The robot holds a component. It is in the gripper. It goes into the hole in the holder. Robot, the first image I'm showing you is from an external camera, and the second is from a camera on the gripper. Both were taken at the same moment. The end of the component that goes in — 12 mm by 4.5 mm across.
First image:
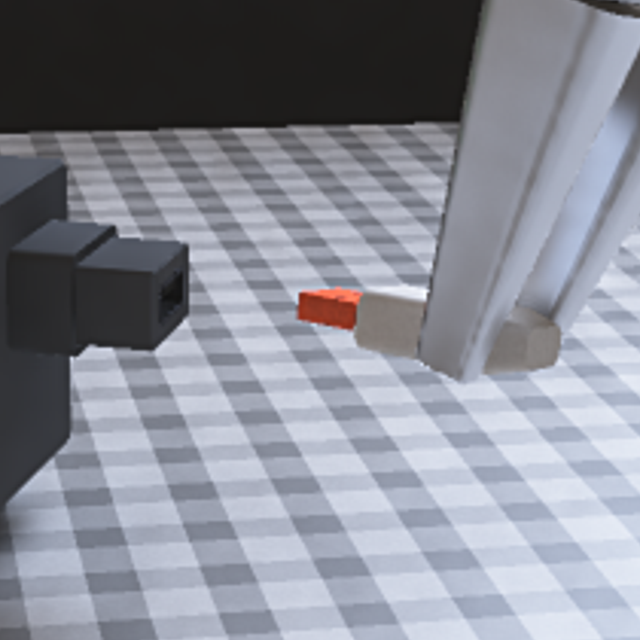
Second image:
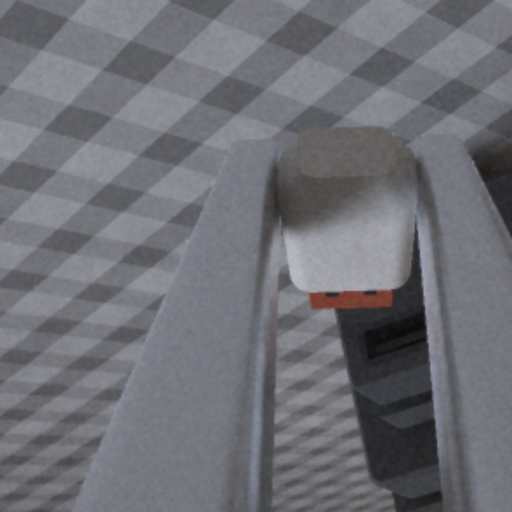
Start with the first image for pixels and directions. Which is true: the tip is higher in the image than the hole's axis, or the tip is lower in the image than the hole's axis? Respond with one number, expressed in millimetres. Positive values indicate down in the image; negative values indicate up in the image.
-1
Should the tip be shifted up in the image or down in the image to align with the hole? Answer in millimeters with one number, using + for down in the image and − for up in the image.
1
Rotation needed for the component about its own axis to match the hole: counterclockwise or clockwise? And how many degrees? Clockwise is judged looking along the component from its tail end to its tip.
counterclockwise, 10°
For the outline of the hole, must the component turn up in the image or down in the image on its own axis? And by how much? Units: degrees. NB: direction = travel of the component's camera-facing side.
down, 10°
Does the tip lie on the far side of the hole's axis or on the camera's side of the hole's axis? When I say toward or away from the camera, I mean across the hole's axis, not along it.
camera's side
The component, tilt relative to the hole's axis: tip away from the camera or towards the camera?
away
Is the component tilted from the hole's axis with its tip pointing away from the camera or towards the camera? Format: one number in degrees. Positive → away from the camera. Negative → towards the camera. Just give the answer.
21
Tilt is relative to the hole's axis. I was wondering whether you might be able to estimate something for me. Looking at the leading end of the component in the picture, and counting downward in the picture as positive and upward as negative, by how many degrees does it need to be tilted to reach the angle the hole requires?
+5°
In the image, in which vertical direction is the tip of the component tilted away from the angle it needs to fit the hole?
Up
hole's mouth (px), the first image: [171, 295]
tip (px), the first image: [317, 303]
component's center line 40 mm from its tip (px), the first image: [538, 347]
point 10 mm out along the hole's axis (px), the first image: [231, 300]
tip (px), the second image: [351, 294]
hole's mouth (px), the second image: [399, 334]
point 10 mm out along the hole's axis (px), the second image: [378, 318]
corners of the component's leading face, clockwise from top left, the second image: [310, 281], [391, 278], [392, 307], [310, 310]
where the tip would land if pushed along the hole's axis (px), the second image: [406, 337]
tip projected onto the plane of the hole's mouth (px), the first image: [170, 291]
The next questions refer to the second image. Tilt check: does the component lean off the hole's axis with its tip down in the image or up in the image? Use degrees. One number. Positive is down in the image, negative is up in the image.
4
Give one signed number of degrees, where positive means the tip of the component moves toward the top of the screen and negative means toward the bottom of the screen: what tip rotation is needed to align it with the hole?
4
